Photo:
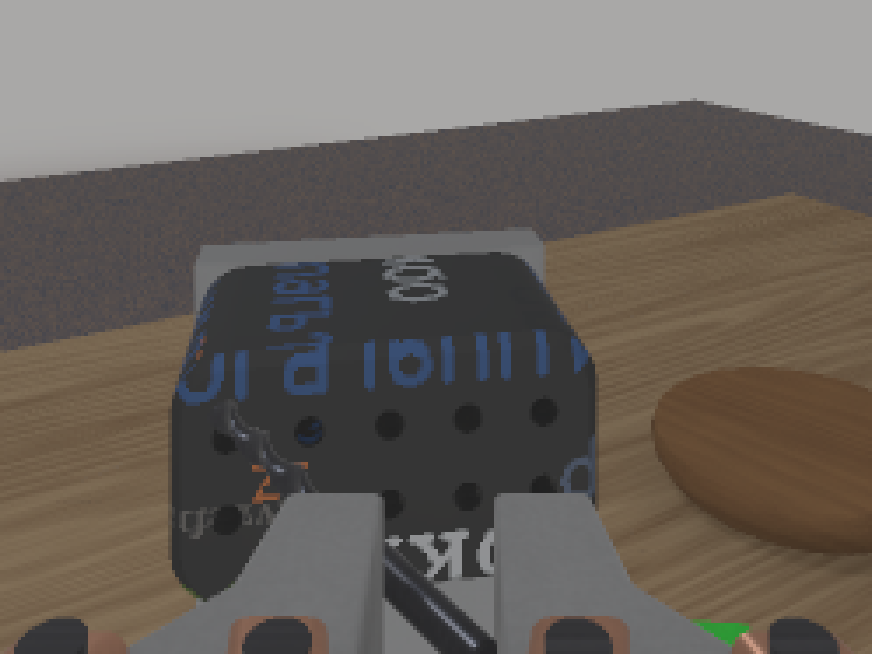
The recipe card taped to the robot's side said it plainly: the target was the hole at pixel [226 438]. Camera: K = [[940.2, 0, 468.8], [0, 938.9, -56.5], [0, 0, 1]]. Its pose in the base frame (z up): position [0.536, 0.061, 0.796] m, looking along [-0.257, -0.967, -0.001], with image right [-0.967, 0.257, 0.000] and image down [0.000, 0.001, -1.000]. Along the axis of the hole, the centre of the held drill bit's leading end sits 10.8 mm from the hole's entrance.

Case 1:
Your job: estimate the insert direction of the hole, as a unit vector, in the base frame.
[-0.09, -1.00, 0.00]

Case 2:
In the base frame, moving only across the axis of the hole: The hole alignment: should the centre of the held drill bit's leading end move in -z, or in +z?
-z

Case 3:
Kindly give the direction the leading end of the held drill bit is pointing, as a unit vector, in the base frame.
[0.40, -0.92, 0.00]

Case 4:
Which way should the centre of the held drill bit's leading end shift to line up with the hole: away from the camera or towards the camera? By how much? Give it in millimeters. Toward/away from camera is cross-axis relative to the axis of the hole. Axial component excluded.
away, 9.1 mm

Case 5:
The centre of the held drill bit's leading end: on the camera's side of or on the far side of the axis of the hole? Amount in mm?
camera's side, 9.1 mm
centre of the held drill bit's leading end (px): [219, 409]
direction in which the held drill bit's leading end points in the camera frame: [-0.62, -0.01, 0.78]
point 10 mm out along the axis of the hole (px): [219, 480]
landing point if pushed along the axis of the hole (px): [227, 371]
